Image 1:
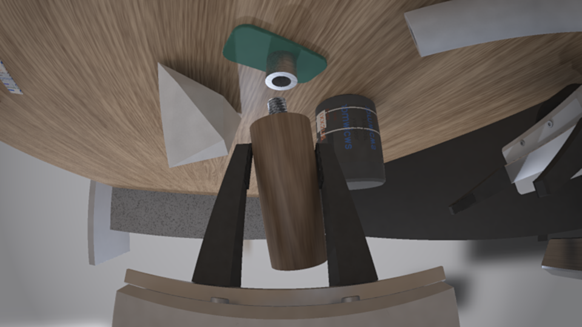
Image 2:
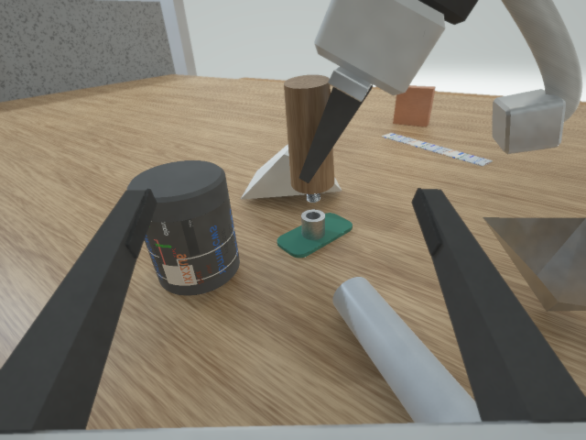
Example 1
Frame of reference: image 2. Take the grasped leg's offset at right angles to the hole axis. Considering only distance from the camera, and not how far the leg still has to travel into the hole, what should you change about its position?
Move it closer to the camera
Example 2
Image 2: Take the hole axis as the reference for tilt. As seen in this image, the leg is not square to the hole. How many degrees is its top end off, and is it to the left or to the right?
2.5 degrees, to the left
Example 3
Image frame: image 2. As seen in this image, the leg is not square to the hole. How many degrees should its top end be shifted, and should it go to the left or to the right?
2.5 degrees, to the right
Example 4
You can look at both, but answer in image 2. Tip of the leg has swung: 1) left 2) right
2
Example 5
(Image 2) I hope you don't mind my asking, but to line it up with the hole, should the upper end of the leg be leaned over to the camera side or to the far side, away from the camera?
Far side
